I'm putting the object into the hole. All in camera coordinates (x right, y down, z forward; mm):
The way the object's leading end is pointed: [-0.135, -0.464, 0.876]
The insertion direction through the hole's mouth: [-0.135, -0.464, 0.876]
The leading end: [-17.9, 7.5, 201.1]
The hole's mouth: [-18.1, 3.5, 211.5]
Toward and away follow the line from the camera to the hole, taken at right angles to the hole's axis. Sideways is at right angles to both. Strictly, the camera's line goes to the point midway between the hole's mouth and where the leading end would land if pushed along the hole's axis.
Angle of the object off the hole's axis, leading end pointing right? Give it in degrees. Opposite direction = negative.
0.0
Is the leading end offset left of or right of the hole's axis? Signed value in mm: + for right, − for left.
-1
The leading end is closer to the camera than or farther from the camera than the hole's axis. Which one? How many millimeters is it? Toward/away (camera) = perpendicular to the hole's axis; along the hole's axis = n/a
closer, 1 mm
